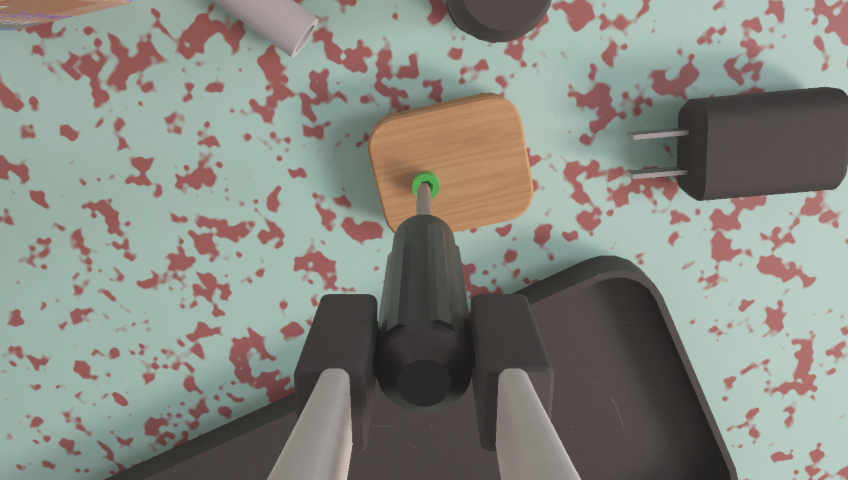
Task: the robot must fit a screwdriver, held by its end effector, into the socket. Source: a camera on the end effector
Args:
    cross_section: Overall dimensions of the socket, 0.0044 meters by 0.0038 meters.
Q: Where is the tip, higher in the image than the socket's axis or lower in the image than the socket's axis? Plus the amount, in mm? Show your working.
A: Tip at [423, 189], socket at [425, 187]
Gap along the axis ≈ 22.3 mm
Pushed straight in, it lands at [424, 173]
Its miss has a component of 14.3 px toward the top of the picture
Scale that way ≈ 3.13 px/mm
Offset = 14.3 / 3.13 = 4.6 mm
Answer: 4.6 mm higher
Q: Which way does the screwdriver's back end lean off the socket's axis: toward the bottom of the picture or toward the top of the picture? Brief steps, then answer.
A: Tip at [423, 189]
50 mm back along its center line: [423, 252]
If it were straight, that would be at [422, 243]
The difference has a component of 8.8 px toward the bottom of the picture
At about 4.59 px/mm, that's 8.8 / 4.59 = 1.9 mm
Its back end leans asin(1.9 / 50) = 2° that way, so its tip points toward the top of the picture
Answer: Down
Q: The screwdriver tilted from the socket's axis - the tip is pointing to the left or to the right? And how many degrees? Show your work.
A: Tip at [423, 189]
50 mm back along its center line: [423, 252]
If it were straight, that would be at [422, 243]
The difference has a component of 1.7 px to the right
At about 4.83 px/mm, that's 1.7 / 4.83 = 0.4 mm
Its back end leans asin(0.4 / 50) = 0° that way
Answer: 0°
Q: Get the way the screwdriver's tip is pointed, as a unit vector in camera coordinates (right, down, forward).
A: [0.00, -0.34, 0.94]
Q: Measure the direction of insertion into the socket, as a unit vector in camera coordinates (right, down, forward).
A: [0.01, -0.30, 0.95]
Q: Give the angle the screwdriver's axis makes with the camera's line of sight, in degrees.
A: 15
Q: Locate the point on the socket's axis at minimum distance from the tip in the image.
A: [425, 204]
